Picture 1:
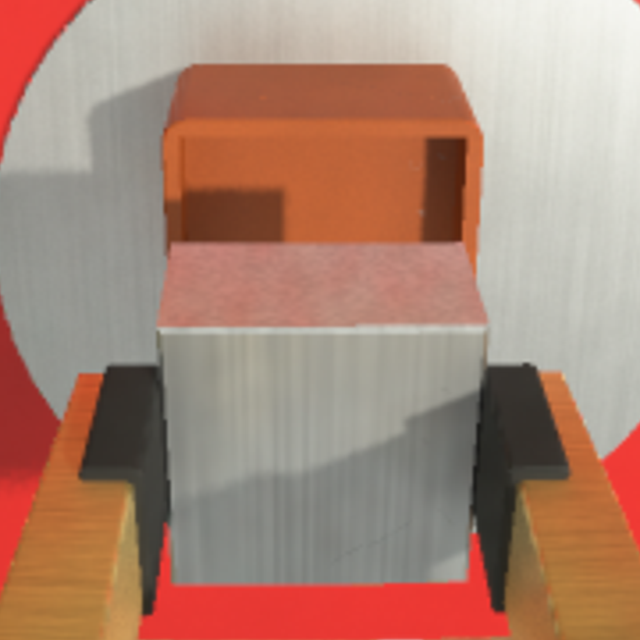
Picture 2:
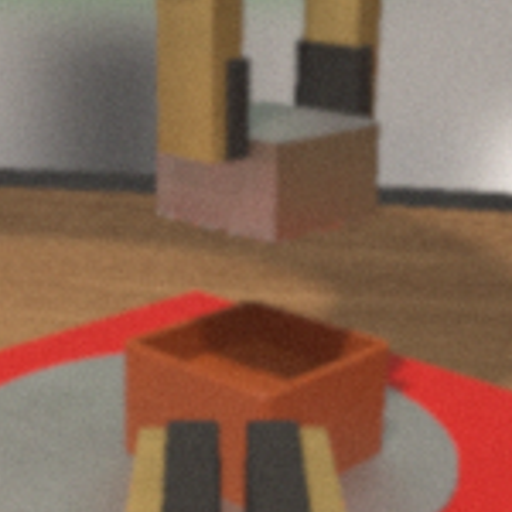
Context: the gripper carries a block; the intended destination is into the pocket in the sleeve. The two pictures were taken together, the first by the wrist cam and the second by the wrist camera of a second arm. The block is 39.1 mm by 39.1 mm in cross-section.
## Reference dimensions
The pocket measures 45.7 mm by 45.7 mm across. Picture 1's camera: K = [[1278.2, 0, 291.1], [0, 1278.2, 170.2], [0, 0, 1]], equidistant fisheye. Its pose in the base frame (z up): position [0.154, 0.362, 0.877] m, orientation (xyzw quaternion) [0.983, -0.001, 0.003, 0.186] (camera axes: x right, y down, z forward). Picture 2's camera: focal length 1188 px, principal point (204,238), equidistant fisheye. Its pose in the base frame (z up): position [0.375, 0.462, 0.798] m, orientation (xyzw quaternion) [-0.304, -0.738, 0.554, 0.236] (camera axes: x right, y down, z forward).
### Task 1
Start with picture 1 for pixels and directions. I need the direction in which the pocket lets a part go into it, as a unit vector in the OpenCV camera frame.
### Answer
[-0.01, -0.36, 0.93]
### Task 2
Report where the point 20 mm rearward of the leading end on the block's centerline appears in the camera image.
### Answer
(320,447)
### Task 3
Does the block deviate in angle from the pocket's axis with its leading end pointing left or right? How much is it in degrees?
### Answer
0°
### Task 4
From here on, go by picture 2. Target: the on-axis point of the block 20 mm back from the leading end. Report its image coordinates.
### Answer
(269,136)
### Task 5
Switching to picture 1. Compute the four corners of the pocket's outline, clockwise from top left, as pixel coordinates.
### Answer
(178,137), (467,136), (452,385), (188,387)
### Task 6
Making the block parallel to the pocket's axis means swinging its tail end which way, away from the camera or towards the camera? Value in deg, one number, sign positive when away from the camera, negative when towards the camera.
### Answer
0
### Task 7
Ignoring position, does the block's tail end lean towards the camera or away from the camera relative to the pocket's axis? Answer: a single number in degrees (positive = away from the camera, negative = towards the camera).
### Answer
0
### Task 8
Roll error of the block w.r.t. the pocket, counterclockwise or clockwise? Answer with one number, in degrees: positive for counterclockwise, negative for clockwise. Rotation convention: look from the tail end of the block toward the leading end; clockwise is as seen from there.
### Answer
0
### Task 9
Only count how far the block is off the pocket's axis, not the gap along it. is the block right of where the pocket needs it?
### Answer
no
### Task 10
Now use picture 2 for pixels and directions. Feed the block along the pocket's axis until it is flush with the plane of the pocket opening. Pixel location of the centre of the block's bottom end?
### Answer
(264,341)
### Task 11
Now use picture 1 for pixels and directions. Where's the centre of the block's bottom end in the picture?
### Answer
(316,368)
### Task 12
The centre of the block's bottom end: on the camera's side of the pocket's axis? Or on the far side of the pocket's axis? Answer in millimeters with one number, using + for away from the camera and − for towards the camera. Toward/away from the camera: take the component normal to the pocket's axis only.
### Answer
-0.9
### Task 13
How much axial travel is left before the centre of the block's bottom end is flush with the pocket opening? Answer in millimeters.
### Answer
34.1 mm
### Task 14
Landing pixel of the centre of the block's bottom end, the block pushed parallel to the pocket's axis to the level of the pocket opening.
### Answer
(311,263)
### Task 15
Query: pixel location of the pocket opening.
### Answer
(322,268)
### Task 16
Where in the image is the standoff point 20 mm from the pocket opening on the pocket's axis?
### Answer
(325,325)
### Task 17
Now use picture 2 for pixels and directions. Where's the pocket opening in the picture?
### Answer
(257,342)
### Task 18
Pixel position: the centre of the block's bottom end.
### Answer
(267,214)
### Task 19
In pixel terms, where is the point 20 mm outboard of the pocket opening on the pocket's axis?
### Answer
(259,269)
